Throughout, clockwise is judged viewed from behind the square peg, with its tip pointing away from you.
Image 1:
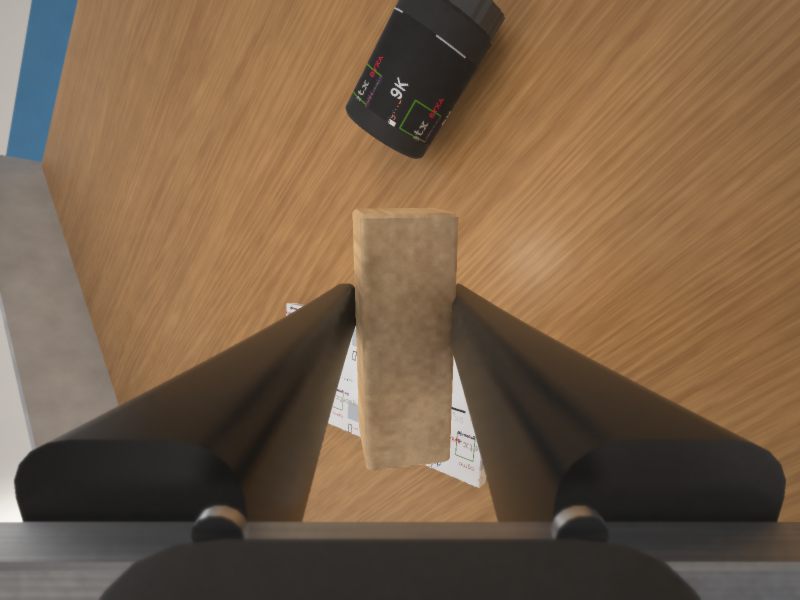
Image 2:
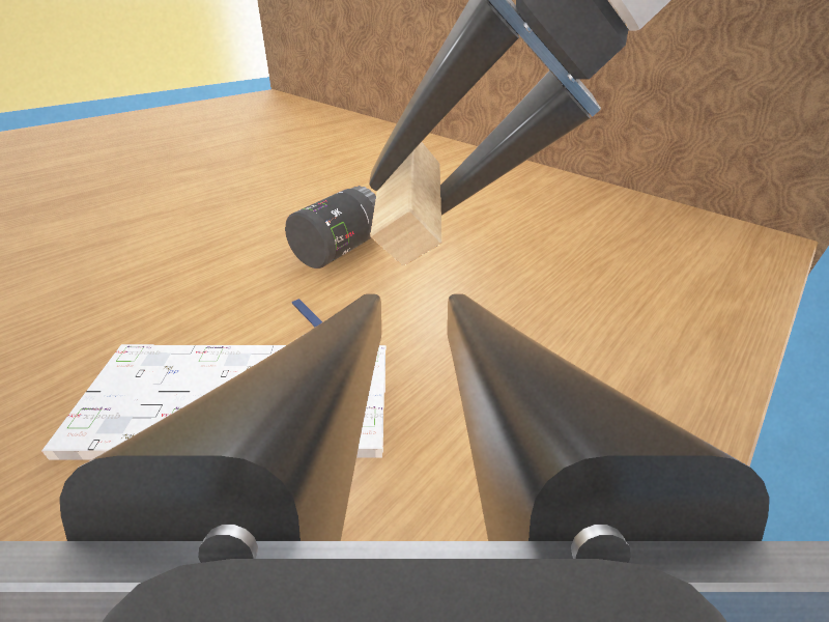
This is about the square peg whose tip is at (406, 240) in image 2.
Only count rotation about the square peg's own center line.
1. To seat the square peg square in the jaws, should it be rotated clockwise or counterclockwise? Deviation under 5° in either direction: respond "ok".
clockwise
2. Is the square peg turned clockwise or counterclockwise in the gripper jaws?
counterclockwise
